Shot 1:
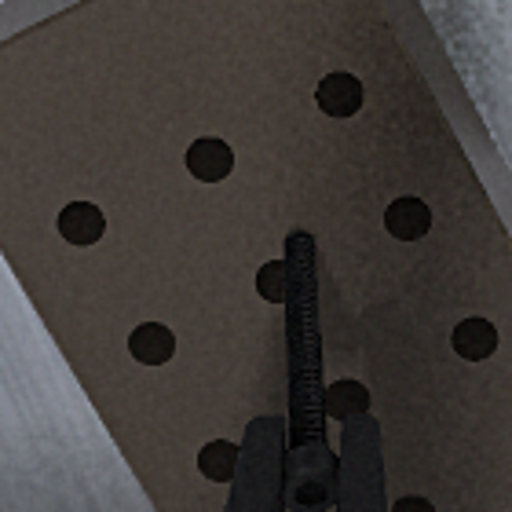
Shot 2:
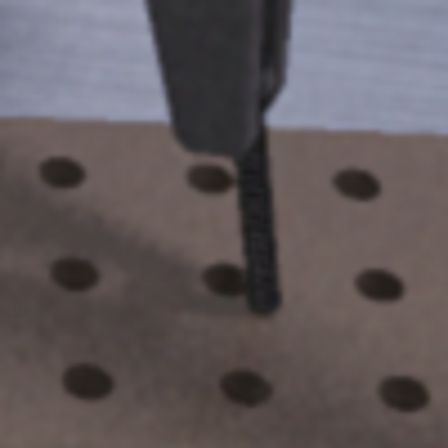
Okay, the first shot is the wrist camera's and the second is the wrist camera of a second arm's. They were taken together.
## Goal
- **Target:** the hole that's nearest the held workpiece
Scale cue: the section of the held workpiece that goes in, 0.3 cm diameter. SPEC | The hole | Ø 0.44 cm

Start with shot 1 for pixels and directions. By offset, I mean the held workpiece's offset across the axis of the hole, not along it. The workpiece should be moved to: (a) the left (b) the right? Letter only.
a
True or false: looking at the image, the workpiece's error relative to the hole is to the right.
True
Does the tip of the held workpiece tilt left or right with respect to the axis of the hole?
left
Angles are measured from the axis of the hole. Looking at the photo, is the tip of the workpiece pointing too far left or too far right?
It's pointing too far left.
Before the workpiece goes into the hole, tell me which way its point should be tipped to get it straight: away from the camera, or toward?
Away
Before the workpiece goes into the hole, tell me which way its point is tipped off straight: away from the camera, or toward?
Toward
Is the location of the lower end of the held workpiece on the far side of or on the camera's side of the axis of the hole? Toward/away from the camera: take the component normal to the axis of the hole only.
camera's side
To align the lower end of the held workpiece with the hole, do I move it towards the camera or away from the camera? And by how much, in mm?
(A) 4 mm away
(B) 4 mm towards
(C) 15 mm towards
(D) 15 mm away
A
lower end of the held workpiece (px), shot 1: [299, 242]
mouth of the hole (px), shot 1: [279, 281]
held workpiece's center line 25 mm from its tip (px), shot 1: [310, 477]
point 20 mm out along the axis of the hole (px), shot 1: [256, 420]
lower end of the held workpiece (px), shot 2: [264, 305]
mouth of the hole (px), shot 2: [227, 279]
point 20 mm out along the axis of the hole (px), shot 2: [268, 98]
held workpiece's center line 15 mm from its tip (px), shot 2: [252, 171]
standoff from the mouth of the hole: 0 mm
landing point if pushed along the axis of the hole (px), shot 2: [263, 309]
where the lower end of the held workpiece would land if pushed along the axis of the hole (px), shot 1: [299, 239]
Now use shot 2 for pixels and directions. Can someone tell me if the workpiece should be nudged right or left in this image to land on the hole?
It should be nudged left.
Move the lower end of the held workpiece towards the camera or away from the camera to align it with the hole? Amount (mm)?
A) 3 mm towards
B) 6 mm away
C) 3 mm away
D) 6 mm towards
C
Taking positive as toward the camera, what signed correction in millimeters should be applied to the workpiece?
-3 mm
